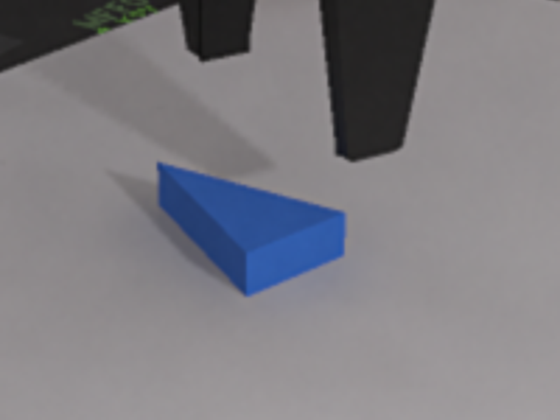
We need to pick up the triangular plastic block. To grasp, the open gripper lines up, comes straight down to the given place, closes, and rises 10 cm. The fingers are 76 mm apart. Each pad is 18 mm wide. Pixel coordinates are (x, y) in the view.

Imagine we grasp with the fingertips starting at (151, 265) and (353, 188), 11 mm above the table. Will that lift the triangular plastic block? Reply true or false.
true
